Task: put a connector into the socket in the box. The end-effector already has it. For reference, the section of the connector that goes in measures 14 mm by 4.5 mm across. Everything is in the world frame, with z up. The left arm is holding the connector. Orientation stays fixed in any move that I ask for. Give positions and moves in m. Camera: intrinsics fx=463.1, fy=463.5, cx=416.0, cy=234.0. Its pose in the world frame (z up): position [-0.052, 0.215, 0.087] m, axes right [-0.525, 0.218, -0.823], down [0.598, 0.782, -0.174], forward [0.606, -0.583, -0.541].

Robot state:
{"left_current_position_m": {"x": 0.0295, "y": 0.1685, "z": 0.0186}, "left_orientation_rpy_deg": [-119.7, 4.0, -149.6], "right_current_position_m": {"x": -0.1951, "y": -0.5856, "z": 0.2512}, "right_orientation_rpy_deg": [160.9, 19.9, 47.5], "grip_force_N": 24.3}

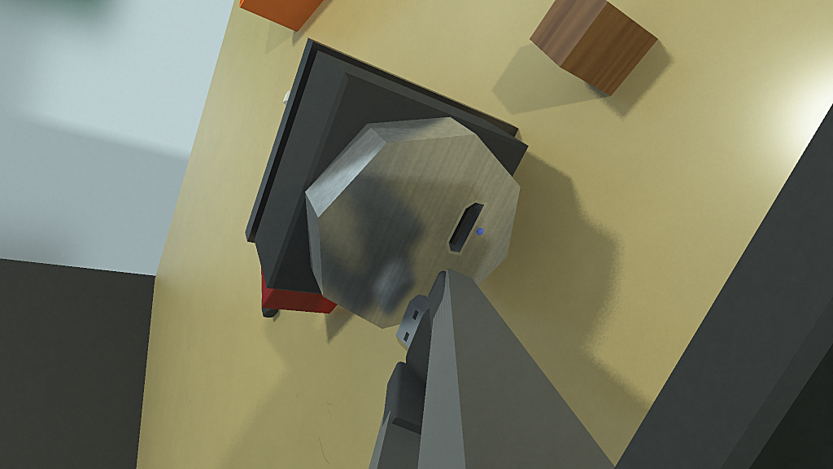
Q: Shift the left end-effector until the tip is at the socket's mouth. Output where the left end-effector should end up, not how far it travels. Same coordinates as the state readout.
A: {"x": 0.0065, "y": 0.1545, "z": 0.0123}

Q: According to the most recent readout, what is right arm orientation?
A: [160.9, 19.9, 47.5]
